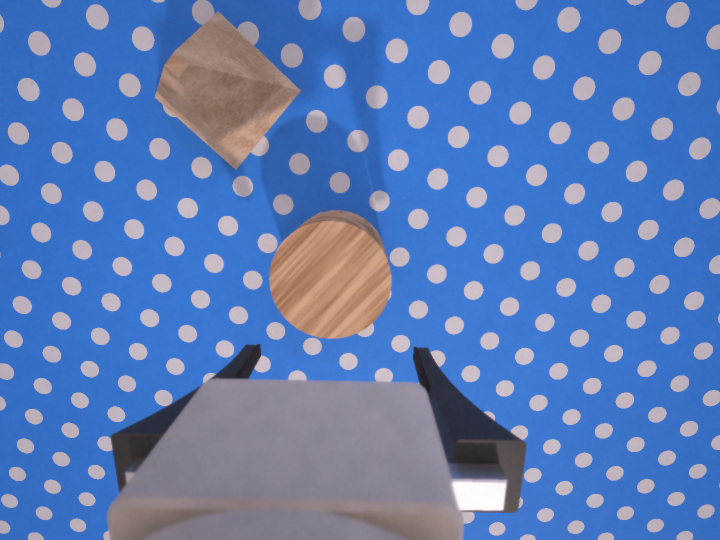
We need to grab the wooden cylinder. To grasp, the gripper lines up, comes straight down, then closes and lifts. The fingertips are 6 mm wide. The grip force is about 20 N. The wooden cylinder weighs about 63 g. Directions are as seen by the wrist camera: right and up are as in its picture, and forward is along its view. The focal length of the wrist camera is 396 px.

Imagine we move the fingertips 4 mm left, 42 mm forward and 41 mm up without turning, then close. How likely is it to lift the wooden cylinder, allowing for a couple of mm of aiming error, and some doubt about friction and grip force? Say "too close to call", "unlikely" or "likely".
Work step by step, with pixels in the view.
Open fingertips: (273, 255) and (395, 257)
Their height above the table: 12 mm
Way in: clear.
The fingers overlap it by 36 mm from their tips.
Width at the pads: 52 mm
Once gripped, the pads press on it head-on.
Weight: about 63 g
Center of mass: (334, 268), 4 mm horizontally from the middle of where it's gripped
The pads can hold that.
Answer: likely

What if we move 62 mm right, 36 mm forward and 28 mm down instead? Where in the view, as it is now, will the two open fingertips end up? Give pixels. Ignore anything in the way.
(402, 390) and (527, 392)

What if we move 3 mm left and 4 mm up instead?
(252, 340) and (404, 343)
